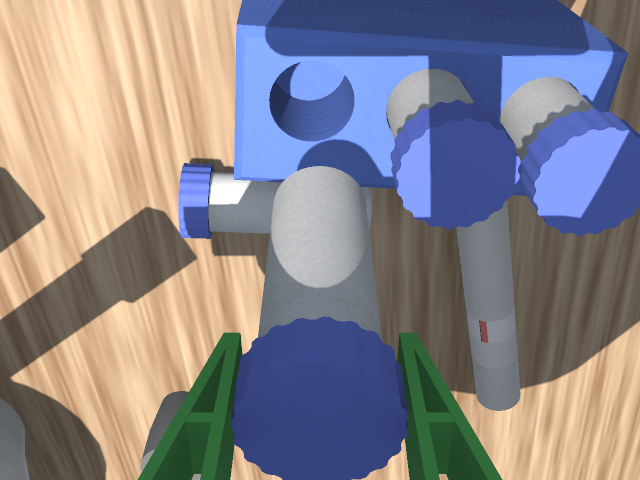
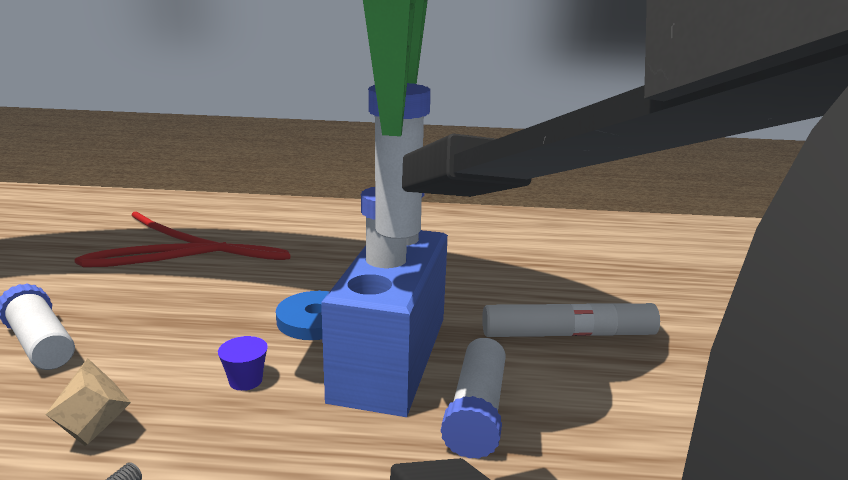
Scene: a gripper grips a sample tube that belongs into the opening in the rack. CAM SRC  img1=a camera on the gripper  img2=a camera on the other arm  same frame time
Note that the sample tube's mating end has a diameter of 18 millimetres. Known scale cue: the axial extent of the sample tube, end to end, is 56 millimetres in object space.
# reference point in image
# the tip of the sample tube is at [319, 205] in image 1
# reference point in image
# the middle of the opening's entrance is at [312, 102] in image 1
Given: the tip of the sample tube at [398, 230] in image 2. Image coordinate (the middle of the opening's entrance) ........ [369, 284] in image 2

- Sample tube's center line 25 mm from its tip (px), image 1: [319, 281]
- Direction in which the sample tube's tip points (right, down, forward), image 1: [0.00, -0.54, 0.84]
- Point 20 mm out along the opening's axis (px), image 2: [369, 239]
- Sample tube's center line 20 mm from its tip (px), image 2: [398, 183]
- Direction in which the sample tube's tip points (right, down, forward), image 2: [-0.02, 0.91, 0.42]
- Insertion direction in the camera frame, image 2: [-0.03, 0.92, 0.38]
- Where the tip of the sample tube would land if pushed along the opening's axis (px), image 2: [397, 285]
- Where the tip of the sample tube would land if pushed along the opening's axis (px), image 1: [315, 150]
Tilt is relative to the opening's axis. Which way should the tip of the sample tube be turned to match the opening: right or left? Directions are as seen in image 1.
Left
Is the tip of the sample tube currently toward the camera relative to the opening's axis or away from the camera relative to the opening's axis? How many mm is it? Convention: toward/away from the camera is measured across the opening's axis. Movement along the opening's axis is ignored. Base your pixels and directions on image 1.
11 mm away
